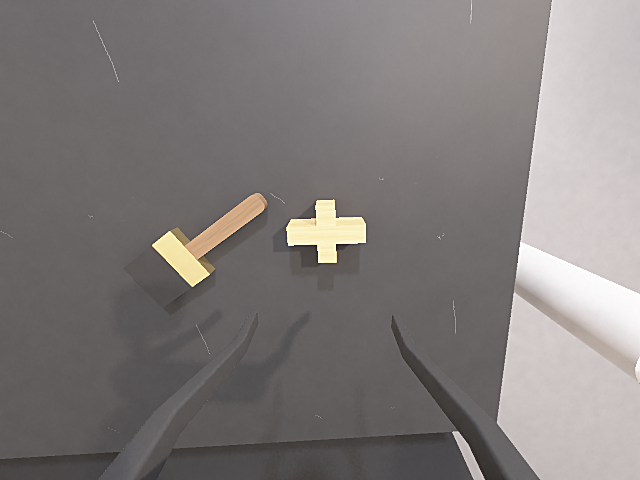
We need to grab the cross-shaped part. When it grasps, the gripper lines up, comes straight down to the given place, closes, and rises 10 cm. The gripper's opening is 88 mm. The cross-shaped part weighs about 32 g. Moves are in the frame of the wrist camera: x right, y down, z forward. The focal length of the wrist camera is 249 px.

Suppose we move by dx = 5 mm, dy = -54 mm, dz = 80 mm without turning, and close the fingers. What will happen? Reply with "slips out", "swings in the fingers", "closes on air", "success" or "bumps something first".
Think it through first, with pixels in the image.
Open fingertips: (283, 237) and (373, 239)
Their height above the table: 9 mm
Way in: clear.
The fingers overlap it by 21 mm from their tips.
Width at the pads: 70 mm
Once gripped, the pads press on it head-on.
Weight: about 32 g
Center of mass: (326, 230), 8 mm horizontally from the middle of where it's gripped
The pads can hold that.
Answer: success
